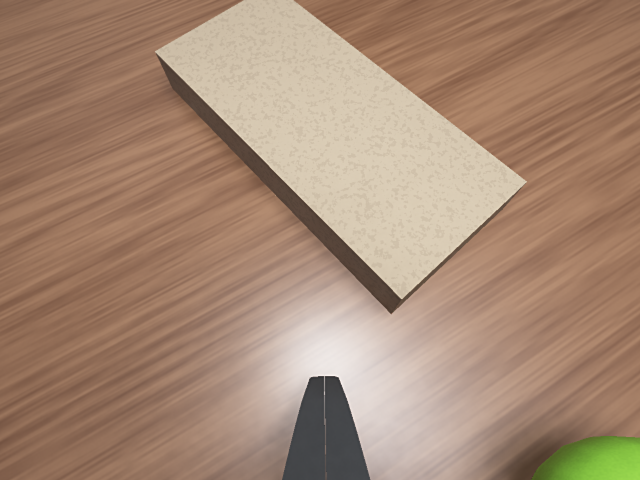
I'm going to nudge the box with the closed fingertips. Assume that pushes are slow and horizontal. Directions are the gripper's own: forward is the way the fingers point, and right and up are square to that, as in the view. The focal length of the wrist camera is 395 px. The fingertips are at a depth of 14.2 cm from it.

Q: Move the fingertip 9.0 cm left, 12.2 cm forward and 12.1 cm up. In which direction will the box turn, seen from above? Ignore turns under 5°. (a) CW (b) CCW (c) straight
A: c

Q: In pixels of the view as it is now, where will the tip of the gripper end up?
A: (148, 42)

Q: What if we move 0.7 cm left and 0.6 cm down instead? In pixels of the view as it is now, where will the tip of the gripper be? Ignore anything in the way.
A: (306, 393)

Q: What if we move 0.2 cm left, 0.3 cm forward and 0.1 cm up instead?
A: (317, 372)
